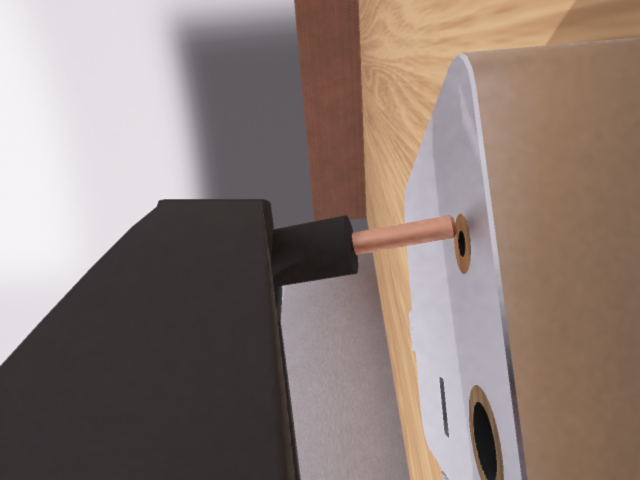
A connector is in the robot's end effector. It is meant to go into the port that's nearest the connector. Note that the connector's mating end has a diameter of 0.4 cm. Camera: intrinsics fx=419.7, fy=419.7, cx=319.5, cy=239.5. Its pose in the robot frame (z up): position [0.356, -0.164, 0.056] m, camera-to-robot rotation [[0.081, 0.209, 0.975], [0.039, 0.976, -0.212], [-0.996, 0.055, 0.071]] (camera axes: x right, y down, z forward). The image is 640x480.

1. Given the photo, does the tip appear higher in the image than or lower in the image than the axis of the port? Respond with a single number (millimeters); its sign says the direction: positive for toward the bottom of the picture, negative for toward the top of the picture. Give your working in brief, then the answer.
Tip at (454, 225), port at (462, 243)
Gap along the axis ≈ 1.3 mm
Pushed straight in, it lands at (463, 225)
Its miss has a component of 18.4 px toward the top of the picture
Scale that way ≈ 5.86 px/mm
Offset = 18.4 / 5.86 = 3.1 mm
Answer: -3.1
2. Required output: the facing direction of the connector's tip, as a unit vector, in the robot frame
[-0.18, -0.09, -0.98]
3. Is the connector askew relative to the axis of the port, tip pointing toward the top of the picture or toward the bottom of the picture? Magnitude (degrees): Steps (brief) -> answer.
Tip at (454, 225)
30 mm back along its center line: (288, 255)
If it were straight, that would be at (279, 235)
The difference has a component of 20.6 px toward the bottom of the picture
At about 5.55 px/mm, that's 20.6 / 5.55 = 3.7 mm
Its rear end leans asin(3.7 / 30) = 7° that way, so its tip points toward the top of the picture
Answer: up, 7°
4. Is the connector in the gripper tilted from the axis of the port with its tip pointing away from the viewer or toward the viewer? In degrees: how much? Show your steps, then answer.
If it were straight, the connector would be seen about 76° from end-on
It's seen about 85° from end-on
Its rear end leans 85 - 76 = 9° away from the viewer, so its tip points toward the viewer
Answer: toward, 9°
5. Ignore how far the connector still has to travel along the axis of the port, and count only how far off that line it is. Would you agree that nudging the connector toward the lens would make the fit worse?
Yes
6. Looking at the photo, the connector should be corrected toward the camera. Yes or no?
No
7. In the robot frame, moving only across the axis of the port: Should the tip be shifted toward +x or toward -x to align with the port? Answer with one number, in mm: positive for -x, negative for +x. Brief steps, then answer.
Move toward the bottom of the picture ≈ 3.1 mm, along [0.21, 0.98, 0.00]
Move away from the viewer ≈ 1.3 mm, along [0.98, -0.21, 0.00]
x: 3.1 × 0.21 + 1.3 × 0.98 = 1.9 mm
Answer: -1.9
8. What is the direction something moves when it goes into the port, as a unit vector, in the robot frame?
[0.00, 0.00, -1.00]
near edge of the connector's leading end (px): (455, 225)
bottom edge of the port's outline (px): (462, 257)
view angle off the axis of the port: 75°
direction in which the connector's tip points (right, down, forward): [0.96, -0.18, -0.23]
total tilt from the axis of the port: 12°
